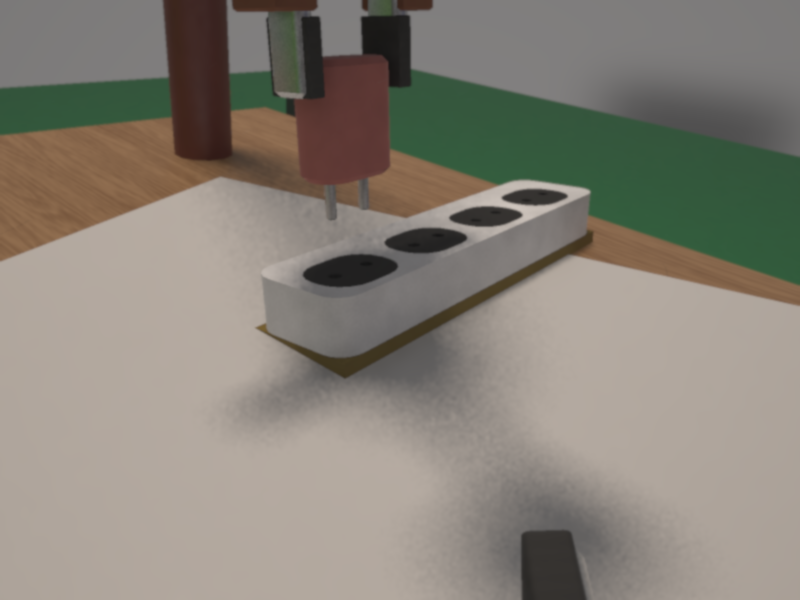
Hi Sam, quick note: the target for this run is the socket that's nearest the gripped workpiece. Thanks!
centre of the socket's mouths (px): (351, 269)
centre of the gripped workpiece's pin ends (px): (348, 213)
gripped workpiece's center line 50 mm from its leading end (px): (342, 85)
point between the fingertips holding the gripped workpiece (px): (345, 91)
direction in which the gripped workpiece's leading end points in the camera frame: [0.01, 0.92, 0.39]
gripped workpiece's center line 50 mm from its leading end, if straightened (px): (342, 85)
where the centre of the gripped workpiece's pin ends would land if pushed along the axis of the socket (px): (351, 269)
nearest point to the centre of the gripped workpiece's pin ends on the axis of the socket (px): (348, 214)
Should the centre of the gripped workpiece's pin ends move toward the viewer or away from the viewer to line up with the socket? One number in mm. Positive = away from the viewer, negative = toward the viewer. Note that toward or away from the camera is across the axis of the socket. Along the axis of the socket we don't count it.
0
